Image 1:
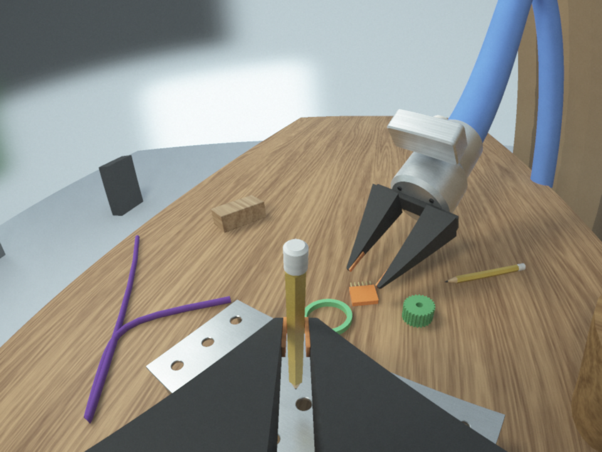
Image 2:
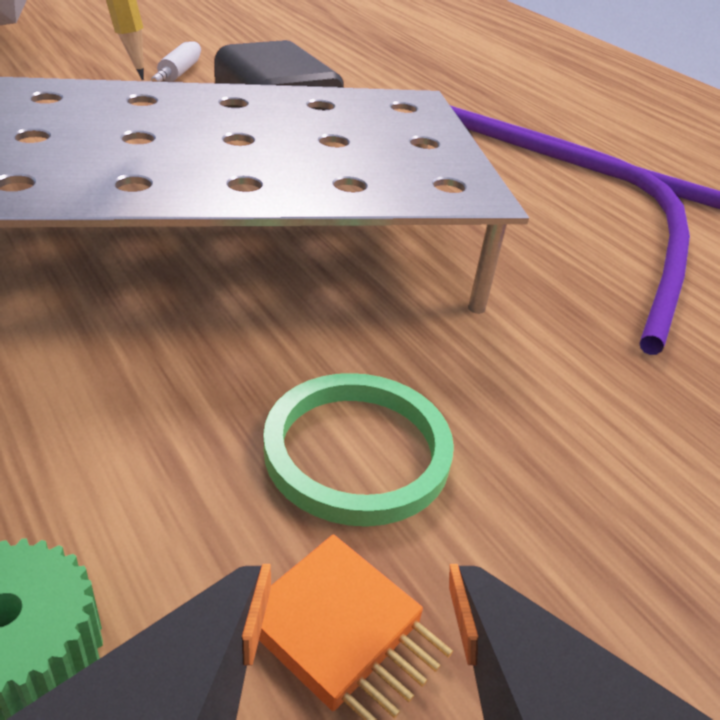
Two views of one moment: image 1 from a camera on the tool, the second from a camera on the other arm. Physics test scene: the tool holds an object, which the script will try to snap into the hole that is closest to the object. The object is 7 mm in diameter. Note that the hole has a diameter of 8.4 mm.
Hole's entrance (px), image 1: x=303, y=403
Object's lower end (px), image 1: x=295, y=388
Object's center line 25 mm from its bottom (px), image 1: x=295, y=366
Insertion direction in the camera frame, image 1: [0.09, 0.88, 0.46]
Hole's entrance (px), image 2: x=138, y=137
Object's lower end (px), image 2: x=142, y=80
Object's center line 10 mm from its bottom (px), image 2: x=131, y=38
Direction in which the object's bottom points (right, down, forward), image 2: [0.11, 0.80, 0.58]
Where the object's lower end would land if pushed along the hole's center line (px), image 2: x=147, y=134
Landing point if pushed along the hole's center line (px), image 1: x=298, y=403
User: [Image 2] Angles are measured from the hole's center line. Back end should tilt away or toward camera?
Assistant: toward
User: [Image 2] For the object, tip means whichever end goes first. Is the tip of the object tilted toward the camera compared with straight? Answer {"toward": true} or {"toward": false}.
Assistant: {"toward": true}
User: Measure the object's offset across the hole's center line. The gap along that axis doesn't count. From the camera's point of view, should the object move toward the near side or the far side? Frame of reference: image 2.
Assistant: Toward the near side.
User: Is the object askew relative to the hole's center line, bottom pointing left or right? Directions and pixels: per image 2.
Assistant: Right
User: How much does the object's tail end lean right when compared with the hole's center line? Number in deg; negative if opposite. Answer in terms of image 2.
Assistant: -10
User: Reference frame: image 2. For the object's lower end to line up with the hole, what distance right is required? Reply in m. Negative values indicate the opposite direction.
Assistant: -0.0025
